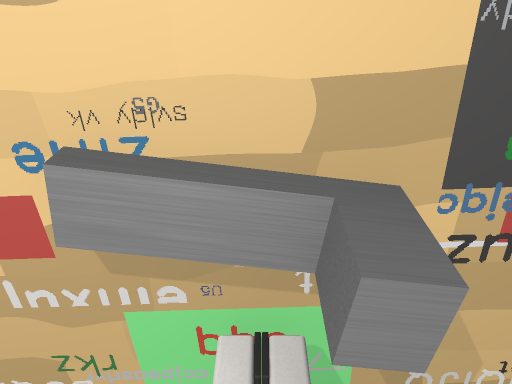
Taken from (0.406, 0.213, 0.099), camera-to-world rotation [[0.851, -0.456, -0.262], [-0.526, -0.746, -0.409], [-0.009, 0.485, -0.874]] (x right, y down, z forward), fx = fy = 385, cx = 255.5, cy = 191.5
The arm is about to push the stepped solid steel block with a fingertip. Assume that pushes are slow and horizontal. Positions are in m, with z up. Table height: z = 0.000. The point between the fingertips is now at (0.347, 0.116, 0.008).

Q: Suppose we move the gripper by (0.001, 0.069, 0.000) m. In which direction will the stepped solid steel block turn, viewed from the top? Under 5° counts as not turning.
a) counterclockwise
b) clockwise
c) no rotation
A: b
